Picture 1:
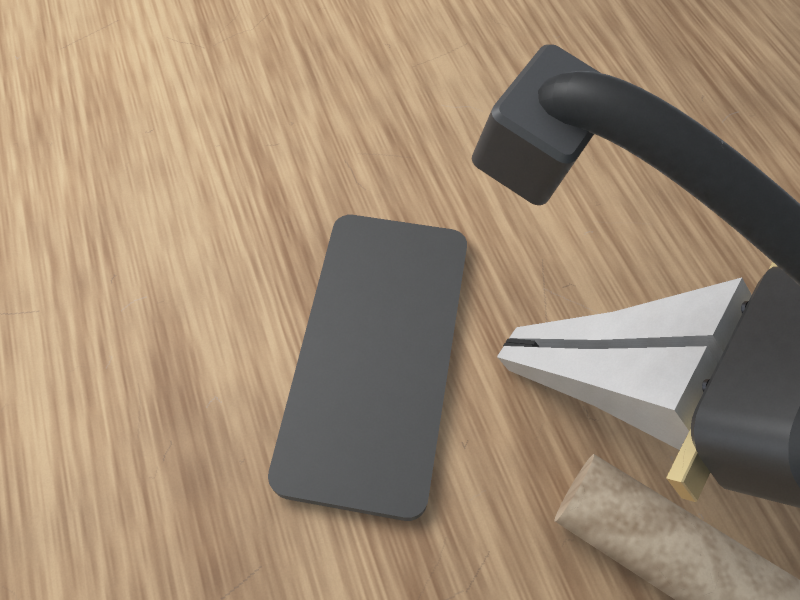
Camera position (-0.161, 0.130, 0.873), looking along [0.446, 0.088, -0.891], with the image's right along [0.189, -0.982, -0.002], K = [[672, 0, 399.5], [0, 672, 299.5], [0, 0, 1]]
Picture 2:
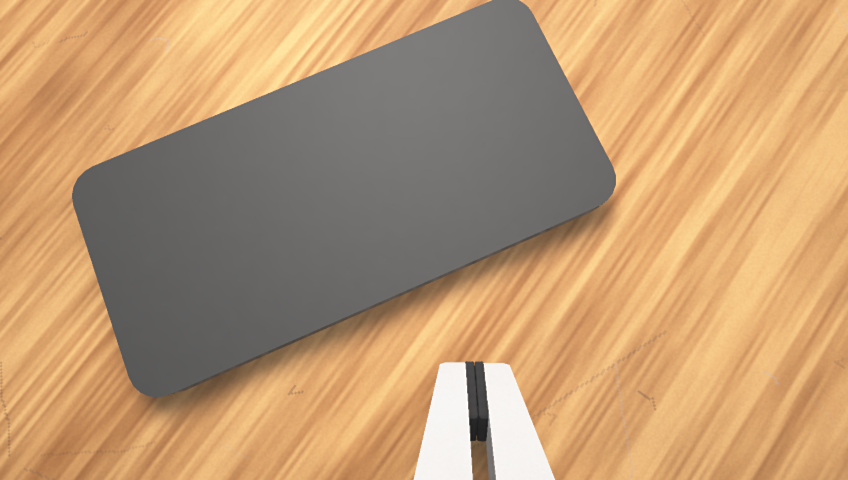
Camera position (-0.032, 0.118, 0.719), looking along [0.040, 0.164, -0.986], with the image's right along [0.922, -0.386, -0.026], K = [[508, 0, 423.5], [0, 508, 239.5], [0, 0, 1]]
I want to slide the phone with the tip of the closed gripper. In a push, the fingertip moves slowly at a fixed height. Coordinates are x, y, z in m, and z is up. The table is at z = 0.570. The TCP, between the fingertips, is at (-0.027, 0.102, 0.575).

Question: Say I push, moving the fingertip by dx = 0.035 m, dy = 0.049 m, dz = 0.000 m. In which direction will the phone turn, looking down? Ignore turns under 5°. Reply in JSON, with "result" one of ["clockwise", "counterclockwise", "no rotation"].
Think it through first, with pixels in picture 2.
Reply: The push goes from (473, 372) to (515, 168).
In picture 2, it goes mostly up.
The center of mass is at (343, 189).
The push's line passes right of the center of mass.
Pushing up, right of the center of mass, turns it counterclockwise.
Answer: {"result": "counterclockwise"}
